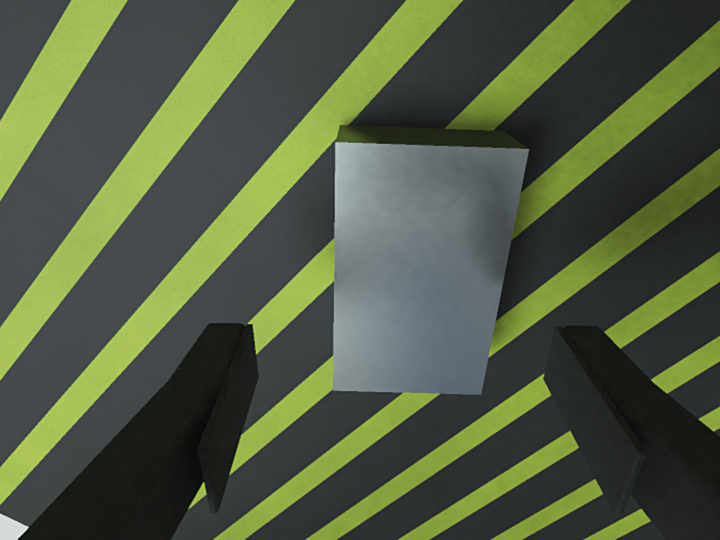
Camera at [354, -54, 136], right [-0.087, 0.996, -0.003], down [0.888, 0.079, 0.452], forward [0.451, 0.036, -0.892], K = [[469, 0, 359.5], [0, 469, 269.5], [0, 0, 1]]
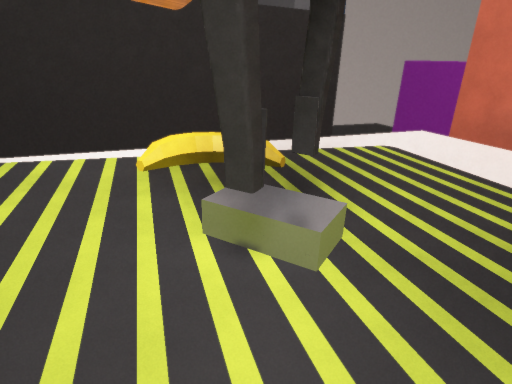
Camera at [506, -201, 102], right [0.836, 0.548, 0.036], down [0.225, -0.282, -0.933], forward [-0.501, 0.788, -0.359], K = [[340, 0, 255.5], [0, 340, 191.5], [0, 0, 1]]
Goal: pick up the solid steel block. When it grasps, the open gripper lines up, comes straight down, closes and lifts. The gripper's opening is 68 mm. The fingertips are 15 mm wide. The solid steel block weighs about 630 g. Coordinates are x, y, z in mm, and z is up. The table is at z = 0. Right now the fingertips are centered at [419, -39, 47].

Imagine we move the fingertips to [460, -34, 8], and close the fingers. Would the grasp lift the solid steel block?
No
